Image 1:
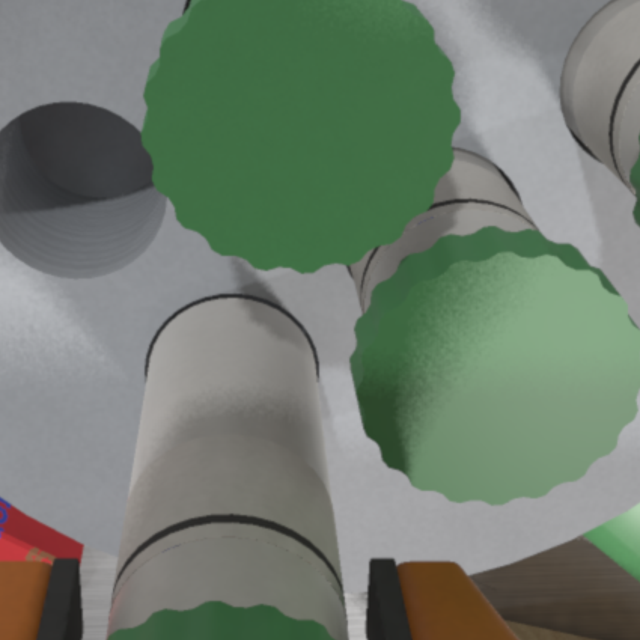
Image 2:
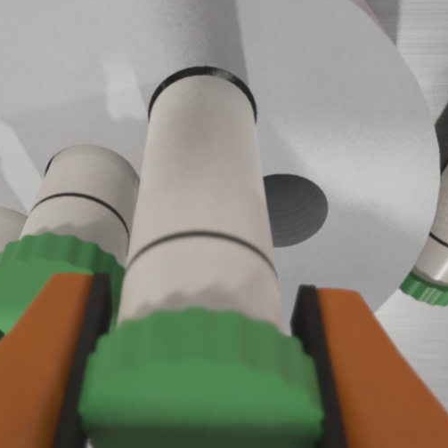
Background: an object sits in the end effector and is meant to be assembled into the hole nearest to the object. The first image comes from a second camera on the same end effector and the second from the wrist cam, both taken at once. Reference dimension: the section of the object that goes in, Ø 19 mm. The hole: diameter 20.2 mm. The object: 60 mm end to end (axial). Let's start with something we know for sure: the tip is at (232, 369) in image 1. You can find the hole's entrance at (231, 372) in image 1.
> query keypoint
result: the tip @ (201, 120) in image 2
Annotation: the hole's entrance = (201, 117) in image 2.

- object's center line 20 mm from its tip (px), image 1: (230, 465)
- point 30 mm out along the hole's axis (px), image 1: (233, 530)
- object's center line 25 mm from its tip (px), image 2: (200, 205)
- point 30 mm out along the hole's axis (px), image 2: (198, 222)
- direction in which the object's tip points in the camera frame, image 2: [0.06, -0.63, 0.77]
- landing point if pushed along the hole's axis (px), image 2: (201, 119)
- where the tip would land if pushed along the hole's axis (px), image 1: (232, 368)

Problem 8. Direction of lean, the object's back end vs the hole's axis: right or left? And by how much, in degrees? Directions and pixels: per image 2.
0.8 degrees right

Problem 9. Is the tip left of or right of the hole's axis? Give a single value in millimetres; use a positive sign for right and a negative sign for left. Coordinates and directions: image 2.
0.0

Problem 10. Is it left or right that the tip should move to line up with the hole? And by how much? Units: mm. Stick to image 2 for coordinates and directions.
0.0 mm

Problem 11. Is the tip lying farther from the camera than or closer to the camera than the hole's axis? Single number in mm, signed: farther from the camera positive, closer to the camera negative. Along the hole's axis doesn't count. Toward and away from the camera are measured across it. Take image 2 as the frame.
0.6

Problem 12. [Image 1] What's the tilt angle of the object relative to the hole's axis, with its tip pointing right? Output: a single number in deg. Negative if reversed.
0.8

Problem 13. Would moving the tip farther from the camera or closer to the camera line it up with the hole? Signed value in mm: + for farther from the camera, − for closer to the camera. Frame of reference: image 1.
0.6

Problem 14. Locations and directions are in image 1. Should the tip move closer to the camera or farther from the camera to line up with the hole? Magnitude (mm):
0.6 mm farther
